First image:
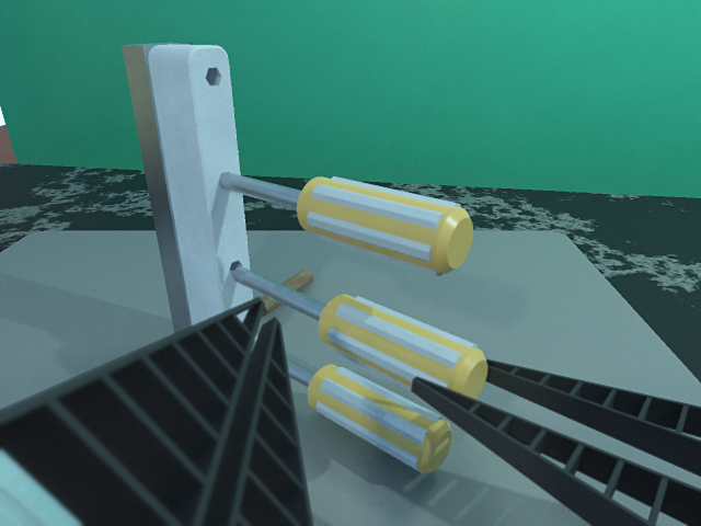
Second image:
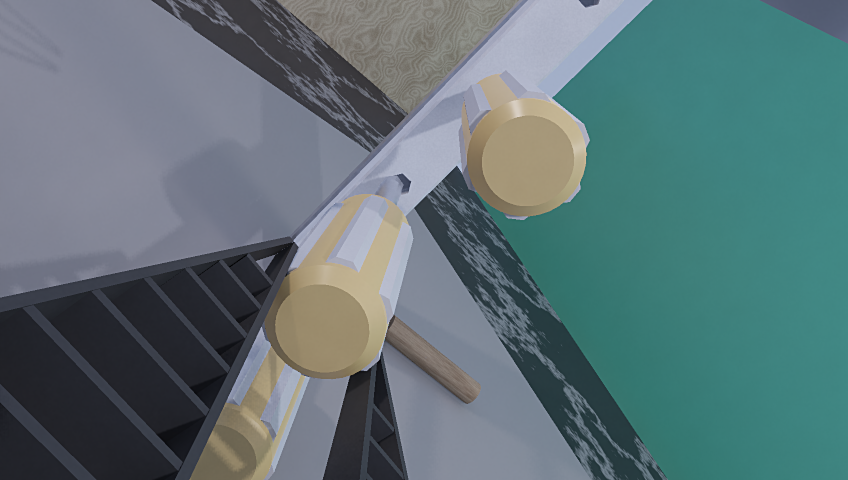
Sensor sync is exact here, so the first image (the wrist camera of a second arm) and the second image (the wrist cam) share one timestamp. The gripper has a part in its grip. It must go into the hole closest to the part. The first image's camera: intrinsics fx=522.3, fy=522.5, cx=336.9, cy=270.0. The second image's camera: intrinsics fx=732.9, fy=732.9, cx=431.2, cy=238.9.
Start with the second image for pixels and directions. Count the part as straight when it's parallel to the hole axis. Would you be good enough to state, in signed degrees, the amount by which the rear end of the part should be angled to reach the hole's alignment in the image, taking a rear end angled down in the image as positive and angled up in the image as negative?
+2°

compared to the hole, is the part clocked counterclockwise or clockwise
clockwise

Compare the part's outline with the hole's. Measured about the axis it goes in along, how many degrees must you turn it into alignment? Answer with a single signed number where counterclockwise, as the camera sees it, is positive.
+10 degrees

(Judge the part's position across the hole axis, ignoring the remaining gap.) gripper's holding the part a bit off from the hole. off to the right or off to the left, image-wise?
to the left

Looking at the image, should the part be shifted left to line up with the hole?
No

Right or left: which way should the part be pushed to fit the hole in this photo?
It should be pushed to the right.

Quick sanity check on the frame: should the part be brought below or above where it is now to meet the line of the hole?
Below
